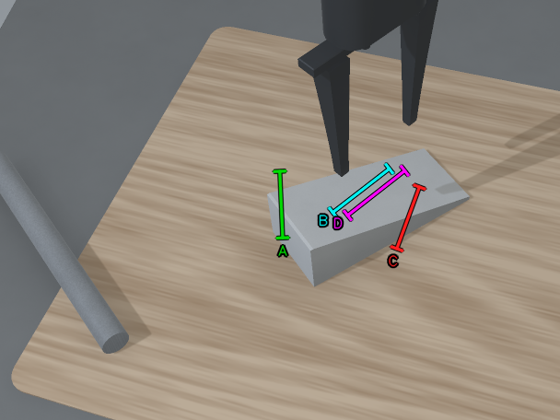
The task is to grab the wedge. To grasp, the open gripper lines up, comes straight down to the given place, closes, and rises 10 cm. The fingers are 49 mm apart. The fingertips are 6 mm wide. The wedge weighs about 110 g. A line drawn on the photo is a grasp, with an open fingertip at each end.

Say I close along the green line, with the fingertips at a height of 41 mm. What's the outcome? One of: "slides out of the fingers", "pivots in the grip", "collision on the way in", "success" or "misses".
misses
